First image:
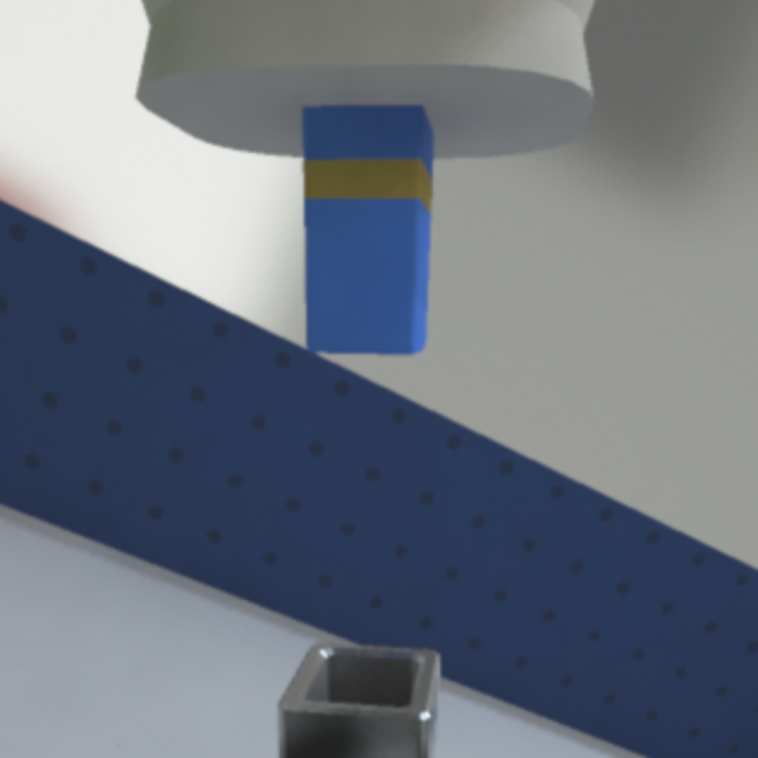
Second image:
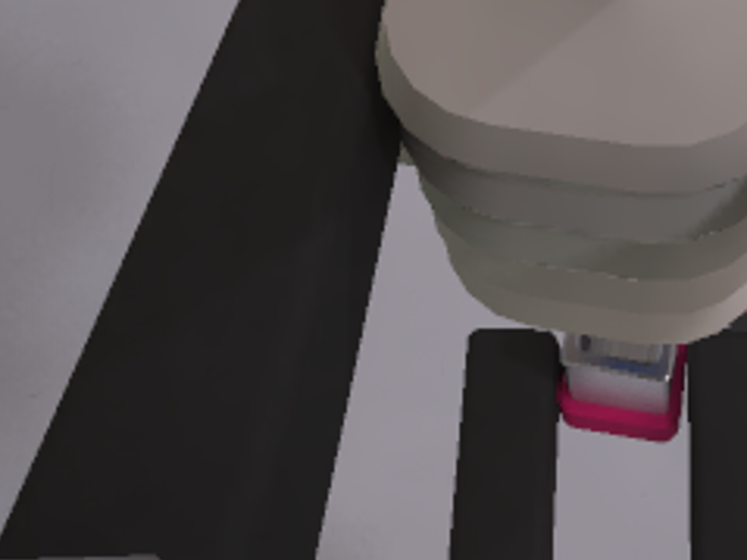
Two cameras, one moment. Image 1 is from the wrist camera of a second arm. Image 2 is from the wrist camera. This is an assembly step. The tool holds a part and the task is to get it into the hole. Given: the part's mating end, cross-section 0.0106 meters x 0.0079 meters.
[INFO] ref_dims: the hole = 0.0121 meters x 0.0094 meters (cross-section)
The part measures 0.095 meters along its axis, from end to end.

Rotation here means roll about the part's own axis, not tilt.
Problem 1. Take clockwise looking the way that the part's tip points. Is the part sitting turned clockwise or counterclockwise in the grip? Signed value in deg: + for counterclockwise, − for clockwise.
-11
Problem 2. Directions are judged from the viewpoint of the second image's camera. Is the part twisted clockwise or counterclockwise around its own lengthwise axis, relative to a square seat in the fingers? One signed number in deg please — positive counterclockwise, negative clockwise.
-11
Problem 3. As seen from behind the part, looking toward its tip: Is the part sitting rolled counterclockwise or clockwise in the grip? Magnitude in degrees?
Clockwise, 11°
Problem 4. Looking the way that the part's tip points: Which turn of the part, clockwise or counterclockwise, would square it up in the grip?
Counterclockwise
